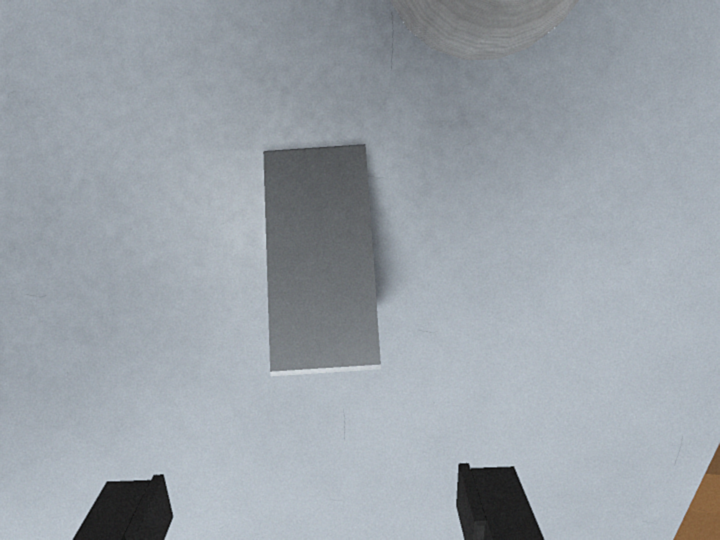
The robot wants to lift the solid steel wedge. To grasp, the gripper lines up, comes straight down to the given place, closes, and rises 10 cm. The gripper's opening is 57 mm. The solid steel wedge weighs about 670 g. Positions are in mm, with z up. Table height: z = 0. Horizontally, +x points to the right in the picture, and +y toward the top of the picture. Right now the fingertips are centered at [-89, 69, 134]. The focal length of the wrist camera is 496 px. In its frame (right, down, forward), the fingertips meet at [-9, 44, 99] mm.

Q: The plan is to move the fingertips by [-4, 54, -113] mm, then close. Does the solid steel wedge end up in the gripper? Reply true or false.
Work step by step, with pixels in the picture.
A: Open fingertips: [241, 141] and [395, 136]
Their height above the table: 21 mm
Way in: clear.
Between the pads: nothing. They close 17 mm short of it.
Answer: false

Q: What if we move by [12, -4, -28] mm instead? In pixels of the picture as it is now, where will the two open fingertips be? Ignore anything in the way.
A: [254, 417] and [478, 409]

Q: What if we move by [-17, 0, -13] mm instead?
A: [110, 450] and [367, 441]

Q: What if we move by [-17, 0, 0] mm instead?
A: [84, 495] and [372, 485]
